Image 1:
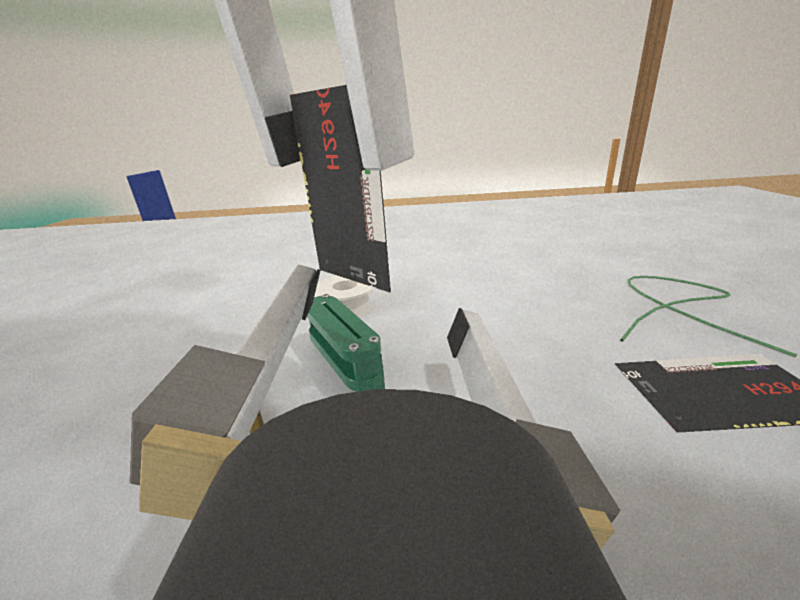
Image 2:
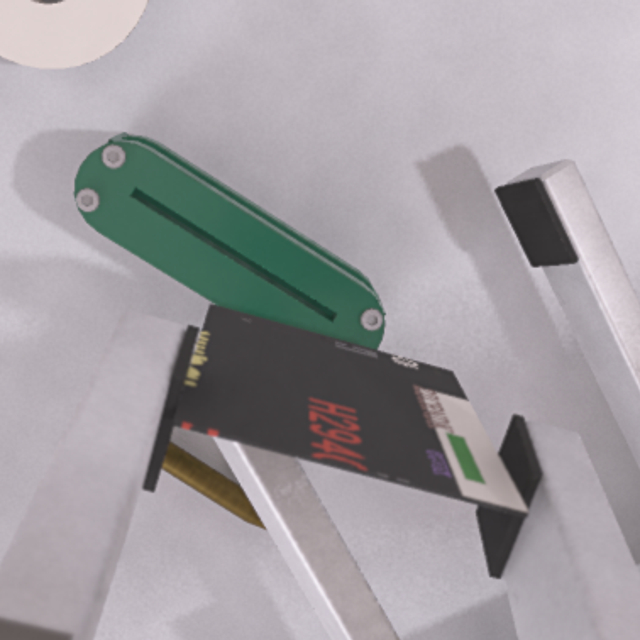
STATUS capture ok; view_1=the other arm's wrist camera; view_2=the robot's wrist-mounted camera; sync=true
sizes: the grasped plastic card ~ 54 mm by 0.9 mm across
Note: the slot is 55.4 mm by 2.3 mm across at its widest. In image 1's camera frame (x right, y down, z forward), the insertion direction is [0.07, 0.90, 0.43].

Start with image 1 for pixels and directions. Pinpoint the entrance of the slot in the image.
(340, 318)
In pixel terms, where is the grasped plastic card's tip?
(352, 280)
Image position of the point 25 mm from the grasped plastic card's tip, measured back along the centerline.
(345, 232)
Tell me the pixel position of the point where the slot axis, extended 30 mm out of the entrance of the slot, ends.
(332, 272)
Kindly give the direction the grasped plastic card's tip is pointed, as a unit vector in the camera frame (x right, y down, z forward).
[0.07, 0.90, 0.43]
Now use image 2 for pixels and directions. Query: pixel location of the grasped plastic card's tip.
(332, 339)
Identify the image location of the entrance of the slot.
(236, 256)
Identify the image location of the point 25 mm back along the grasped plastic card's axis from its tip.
(337, 368)
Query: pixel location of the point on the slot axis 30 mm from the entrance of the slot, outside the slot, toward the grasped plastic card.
(230, 278)
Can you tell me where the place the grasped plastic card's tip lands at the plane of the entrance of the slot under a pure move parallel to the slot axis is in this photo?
(327, 309)
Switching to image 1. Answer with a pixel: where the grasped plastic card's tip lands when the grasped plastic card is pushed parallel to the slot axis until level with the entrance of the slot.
(359, 335)
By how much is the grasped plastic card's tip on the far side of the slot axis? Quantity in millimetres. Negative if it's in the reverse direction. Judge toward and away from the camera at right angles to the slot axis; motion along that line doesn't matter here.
-23.0
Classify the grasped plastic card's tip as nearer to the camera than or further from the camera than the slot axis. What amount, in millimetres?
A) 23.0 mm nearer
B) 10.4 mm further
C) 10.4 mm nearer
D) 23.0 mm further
A
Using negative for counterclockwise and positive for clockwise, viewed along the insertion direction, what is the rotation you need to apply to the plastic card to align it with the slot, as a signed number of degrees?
+17°
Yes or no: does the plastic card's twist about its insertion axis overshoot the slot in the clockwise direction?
No
